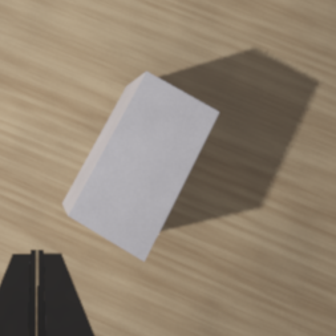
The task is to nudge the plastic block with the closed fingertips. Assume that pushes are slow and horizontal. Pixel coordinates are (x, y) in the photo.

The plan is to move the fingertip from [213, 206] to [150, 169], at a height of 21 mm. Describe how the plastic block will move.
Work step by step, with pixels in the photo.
In the photo, it goes mostly left.
The center of mass is at [134, 161].
The push's line passes through the center of mass.
Pushing left, through the center of mass, slides it with almost no turn.
Answer: It slides along with almost no turn.
